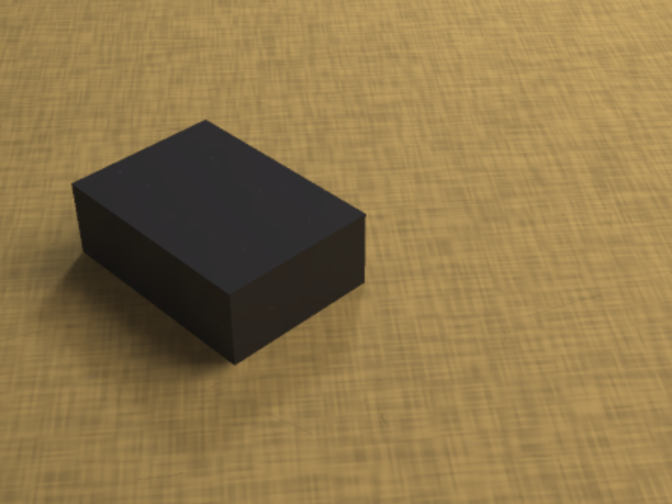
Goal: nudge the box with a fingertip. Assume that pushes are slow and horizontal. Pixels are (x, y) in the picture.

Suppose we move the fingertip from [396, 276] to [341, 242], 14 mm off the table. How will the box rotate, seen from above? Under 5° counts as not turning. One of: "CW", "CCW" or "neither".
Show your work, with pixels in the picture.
In the picture, it goes mostly left.
The center of mass is at [219, 233].
The push's line passes above the center of mass.
Pushing left, above the center of mass, turns it counterclockwise.
Answer: CCW
